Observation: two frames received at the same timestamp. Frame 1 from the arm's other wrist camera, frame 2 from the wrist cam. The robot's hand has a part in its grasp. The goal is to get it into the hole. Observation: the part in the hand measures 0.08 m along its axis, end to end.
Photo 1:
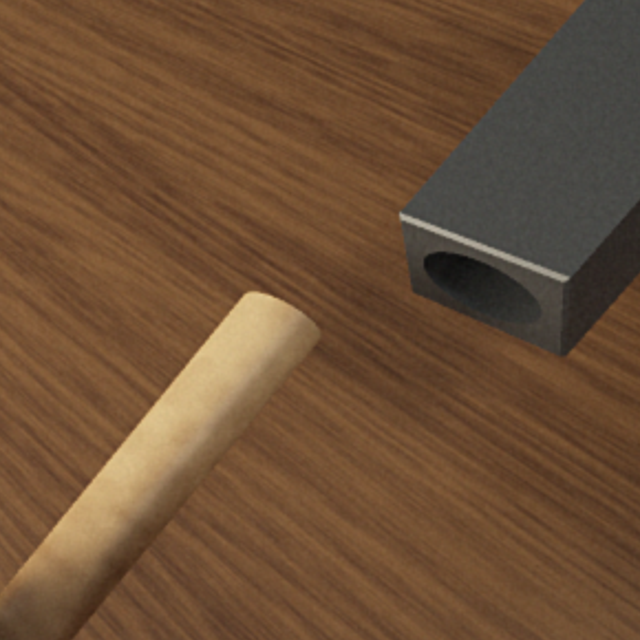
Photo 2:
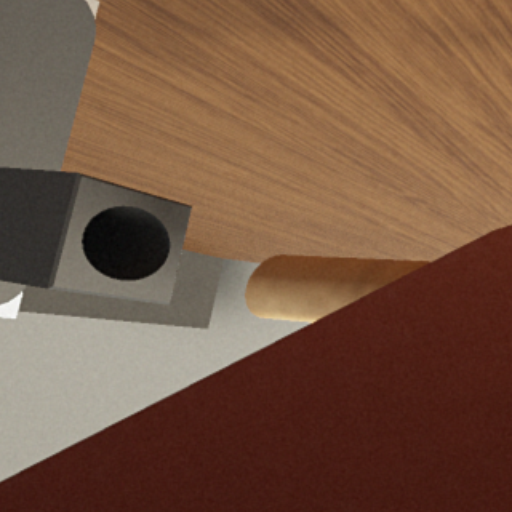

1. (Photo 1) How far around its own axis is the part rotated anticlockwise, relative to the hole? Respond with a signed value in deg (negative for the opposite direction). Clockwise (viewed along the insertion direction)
29.7

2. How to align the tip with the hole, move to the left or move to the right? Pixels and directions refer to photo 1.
right

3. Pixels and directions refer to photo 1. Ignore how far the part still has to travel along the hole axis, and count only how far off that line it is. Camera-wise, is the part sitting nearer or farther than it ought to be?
farther

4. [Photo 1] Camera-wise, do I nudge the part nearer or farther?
nearer

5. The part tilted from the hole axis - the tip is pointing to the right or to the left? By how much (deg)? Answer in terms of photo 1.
left, 1.5°

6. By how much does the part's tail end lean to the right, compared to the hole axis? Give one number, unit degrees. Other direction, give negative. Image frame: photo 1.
1.5

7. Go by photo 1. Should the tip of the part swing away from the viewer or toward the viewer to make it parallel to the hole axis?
away

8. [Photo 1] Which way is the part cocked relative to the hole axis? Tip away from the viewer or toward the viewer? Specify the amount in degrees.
toward, 2.9°
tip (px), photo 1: x=281, y=316
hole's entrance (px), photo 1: x=480, y=287
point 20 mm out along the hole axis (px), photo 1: x=357, y=428
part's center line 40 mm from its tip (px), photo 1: x=61, y=584
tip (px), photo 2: x=275, y=285
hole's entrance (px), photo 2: x=128, y=243
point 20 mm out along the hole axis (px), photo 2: x=237, y=257
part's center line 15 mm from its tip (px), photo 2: x=359, y=291
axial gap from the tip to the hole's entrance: 13.6 mm
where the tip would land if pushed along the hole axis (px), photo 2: x=207, y=276
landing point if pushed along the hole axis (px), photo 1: x=359, y=226
